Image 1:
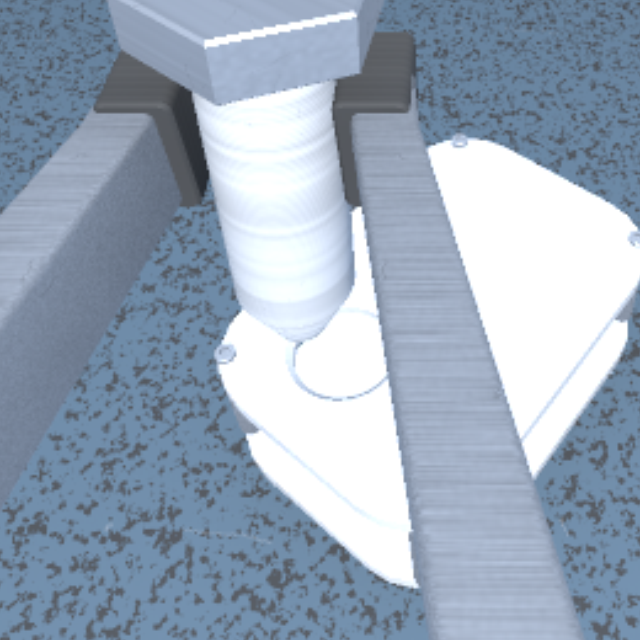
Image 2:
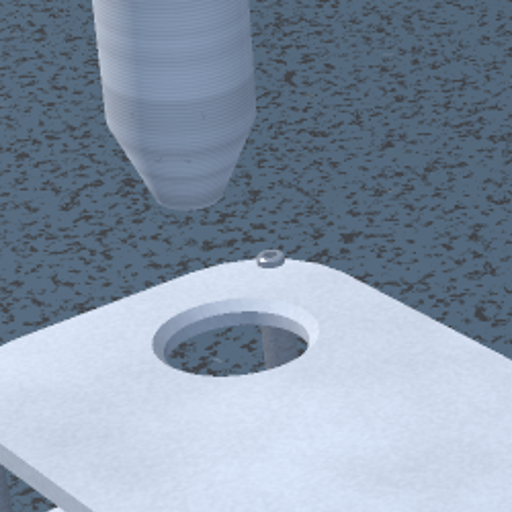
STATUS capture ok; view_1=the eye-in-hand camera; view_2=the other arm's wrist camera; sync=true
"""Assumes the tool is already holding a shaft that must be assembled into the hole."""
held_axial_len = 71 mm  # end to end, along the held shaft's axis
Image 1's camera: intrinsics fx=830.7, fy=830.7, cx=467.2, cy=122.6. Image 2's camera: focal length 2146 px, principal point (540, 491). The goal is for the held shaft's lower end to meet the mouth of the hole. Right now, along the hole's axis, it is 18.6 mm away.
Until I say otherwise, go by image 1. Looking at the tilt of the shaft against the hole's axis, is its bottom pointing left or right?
Left
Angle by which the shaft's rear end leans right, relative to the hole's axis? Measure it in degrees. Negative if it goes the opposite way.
+3
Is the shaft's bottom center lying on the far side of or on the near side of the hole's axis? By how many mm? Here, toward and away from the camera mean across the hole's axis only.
4.3 mm to the near side
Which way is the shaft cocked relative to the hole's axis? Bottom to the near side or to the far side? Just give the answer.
Near side
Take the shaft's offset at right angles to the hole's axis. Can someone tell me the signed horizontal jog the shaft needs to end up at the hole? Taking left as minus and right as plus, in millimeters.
+6.5 mm
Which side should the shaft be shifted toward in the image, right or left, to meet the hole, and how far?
Right, 6.5 mm
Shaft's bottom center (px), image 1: (301, 320)
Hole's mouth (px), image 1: (344, 346)
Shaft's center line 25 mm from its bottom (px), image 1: (288, 224)
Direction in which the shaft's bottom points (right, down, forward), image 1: [-0.05, 0.76, 0.65]
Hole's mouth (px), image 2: (235, 335)
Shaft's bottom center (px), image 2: (189, 194)
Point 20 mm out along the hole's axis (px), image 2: (219, 202)
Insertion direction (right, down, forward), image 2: [0.03, 0.85, 0.53]
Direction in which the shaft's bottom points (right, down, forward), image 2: [-0.01, 0.82, 0.58]
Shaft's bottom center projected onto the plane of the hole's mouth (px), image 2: (204, 317)
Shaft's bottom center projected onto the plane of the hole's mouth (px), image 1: (315, 374)
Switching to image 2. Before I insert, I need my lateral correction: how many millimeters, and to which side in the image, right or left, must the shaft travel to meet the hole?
3.9 mm, right
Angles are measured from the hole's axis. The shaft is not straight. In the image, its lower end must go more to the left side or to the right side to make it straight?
right
